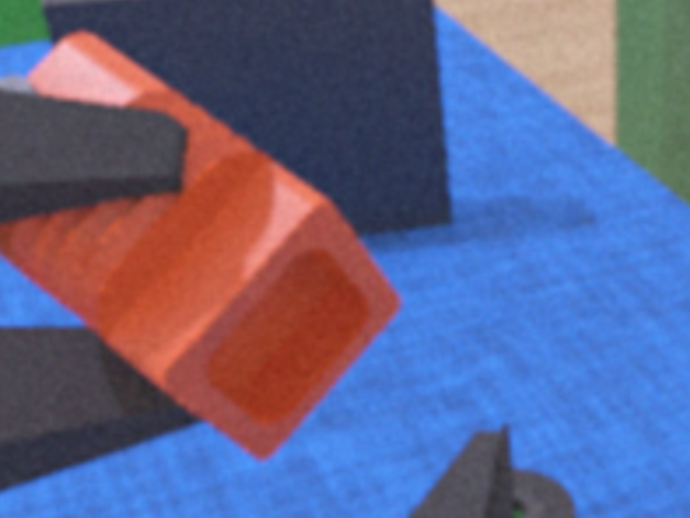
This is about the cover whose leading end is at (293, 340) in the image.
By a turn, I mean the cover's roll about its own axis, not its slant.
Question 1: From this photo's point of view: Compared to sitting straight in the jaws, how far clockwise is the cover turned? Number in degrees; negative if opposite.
-8.9

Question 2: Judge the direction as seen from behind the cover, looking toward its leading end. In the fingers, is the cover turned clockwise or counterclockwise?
clockwise
